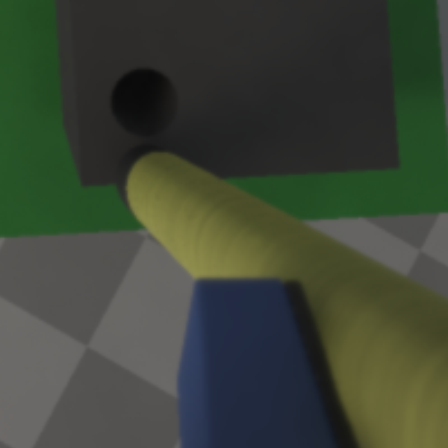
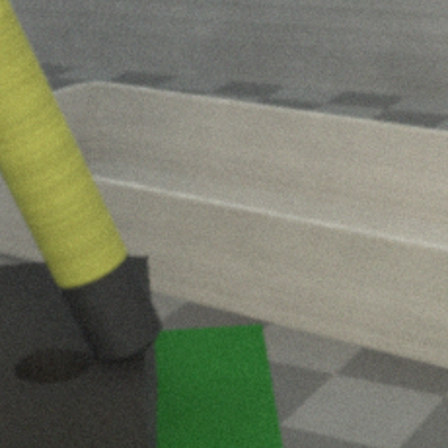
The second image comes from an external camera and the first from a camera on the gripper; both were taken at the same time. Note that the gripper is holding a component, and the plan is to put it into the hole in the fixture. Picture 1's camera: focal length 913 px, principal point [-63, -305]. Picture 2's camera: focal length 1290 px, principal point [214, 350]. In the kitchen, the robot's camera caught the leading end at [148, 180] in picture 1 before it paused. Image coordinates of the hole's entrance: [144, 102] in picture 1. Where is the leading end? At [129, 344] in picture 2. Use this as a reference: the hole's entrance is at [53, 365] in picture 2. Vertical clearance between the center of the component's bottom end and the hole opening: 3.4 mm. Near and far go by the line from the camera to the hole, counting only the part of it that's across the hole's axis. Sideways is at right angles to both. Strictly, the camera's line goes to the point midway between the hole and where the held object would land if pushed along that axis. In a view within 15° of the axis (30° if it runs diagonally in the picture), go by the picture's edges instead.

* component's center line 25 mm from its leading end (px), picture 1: [175, 201]
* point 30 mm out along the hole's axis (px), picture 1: [186, 180]
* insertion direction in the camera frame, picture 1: [0.01, 0.04, 1.00]
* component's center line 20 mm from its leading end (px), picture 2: [77, 237]
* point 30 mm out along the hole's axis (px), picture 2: [32, 190]
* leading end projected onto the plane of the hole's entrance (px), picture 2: [131, 363]
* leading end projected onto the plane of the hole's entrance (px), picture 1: [144, 171]
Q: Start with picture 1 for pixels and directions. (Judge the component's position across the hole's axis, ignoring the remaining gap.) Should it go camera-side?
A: Yes.
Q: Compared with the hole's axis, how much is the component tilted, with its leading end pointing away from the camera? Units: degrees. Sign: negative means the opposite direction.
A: +18
